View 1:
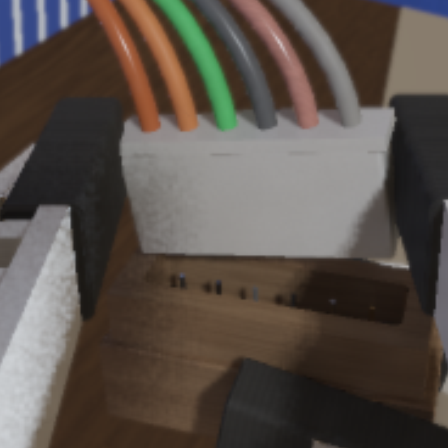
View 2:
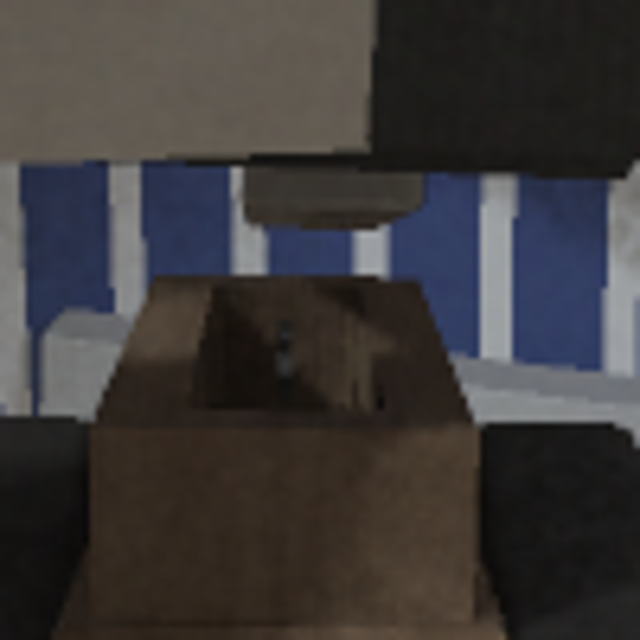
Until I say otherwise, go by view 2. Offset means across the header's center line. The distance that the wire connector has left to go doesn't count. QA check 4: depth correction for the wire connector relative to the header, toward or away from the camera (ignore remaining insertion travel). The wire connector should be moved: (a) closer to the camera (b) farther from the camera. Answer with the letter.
a
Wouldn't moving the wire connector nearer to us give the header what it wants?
Yes
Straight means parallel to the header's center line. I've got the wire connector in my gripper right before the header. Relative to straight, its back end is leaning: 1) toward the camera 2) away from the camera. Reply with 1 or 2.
2
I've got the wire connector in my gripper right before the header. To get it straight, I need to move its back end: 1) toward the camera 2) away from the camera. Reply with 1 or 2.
1
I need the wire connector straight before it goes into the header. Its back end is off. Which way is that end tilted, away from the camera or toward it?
Away from the camera.
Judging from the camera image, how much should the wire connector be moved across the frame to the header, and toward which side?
2 mm toward the left
